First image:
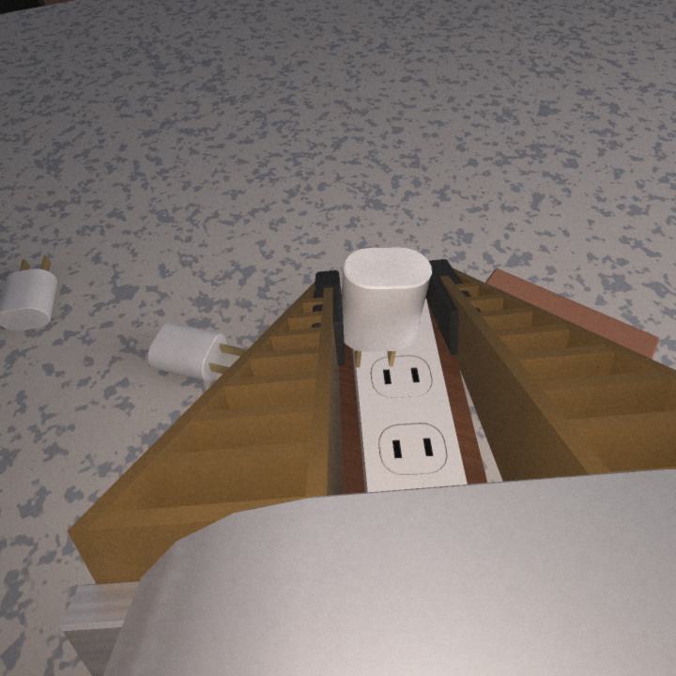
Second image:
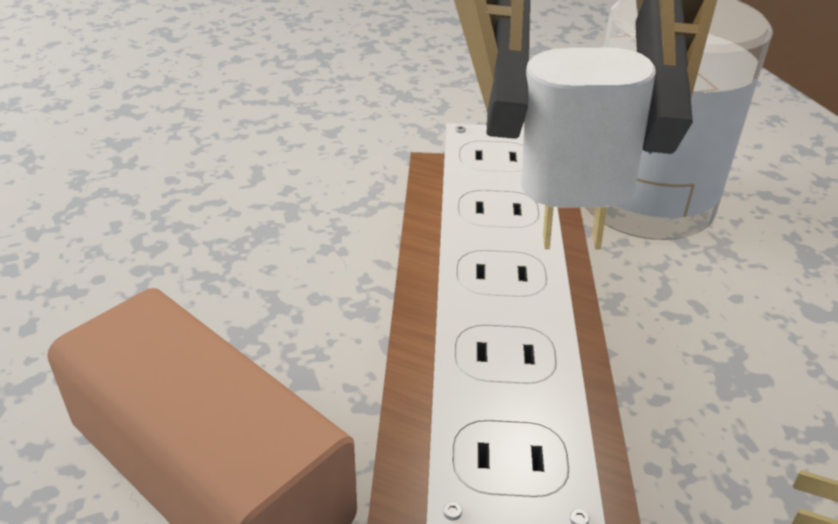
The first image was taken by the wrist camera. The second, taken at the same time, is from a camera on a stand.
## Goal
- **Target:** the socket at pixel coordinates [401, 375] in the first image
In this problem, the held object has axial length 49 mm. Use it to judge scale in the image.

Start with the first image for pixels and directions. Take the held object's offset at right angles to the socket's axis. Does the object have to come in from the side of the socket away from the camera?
No

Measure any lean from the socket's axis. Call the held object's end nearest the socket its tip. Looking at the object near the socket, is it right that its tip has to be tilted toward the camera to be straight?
No

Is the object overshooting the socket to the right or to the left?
left

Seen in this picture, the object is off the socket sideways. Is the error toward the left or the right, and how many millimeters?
Toward the left, 12 mm

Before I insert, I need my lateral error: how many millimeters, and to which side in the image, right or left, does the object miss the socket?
12 mm, left

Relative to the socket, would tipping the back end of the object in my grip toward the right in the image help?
No
